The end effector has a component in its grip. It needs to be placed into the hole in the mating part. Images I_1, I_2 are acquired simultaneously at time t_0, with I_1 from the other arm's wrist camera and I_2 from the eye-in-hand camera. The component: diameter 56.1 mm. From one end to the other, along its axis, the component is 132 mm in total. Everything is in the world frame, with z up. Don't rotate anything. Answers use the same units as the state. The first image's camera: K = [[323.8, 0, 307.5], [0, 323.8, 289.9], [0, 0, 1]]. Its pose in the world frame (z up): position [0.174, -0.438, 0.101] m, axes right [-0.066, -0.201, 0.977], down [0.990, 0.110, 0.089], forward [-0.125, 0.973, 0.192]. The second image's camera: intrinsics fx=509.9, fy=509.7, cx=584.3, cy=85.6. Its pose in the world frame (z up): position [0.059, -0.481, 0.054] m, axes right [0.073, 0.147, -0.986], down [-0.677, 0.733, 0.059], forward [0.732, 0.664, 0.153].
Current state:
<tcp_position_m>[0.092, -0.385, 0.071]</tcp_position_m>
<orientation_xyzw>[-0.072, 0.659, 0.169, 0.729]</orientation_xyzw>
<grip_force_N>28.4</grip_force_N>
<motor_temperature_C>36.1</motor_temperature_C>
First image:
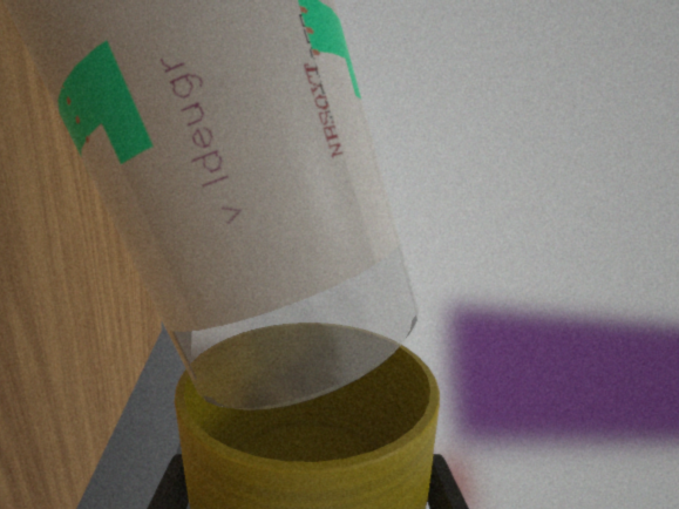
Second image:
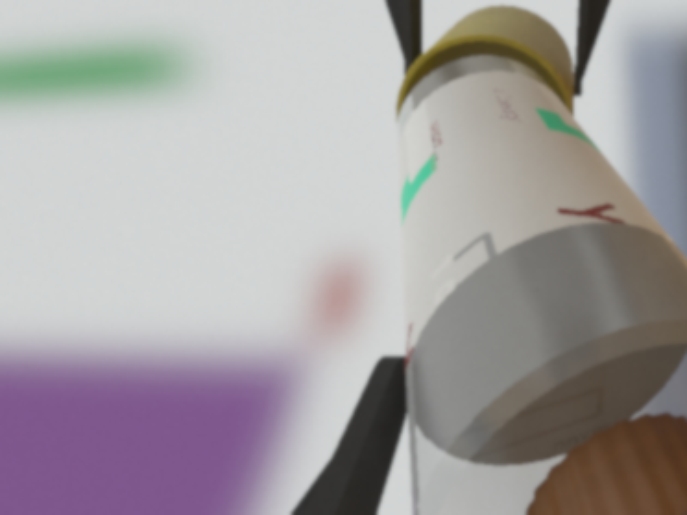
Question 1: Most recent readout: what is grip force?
28.4 N
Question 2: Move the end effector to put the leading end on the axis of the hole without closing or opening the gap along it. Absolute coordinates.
[0.092, -0.385, 0.071]
